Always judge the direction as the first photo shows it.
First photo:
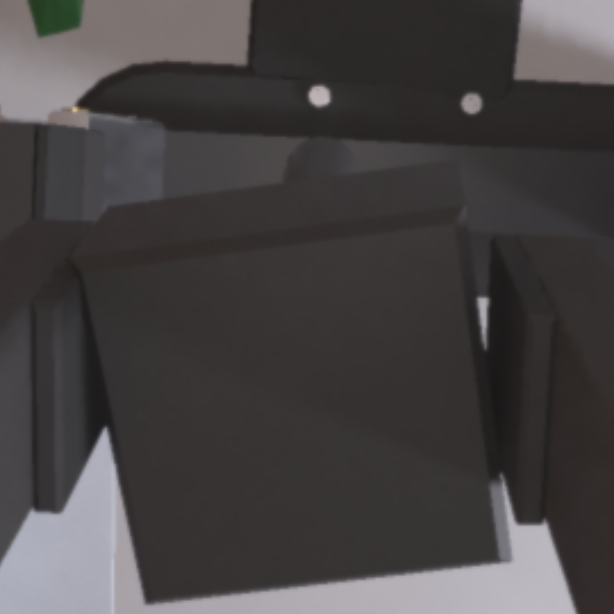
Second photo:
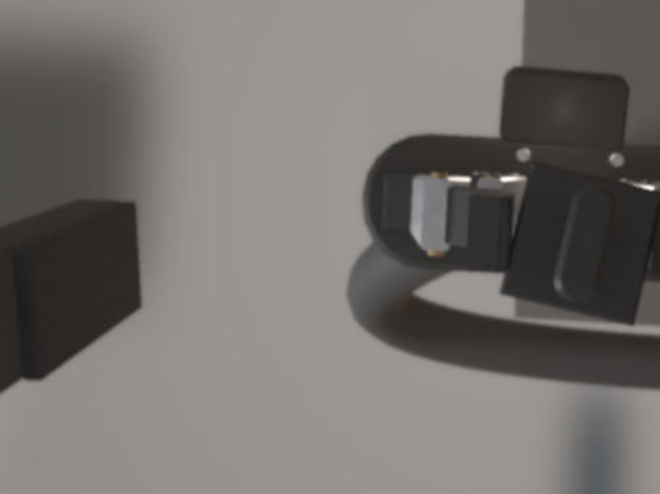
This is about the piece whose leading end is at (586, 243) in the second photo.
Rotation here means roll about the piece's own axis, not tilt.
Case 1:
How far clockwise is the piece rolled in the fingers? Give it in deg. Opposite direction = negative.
-10
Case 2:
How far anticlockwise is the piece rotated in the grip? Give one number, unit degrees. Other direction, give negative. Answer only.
10
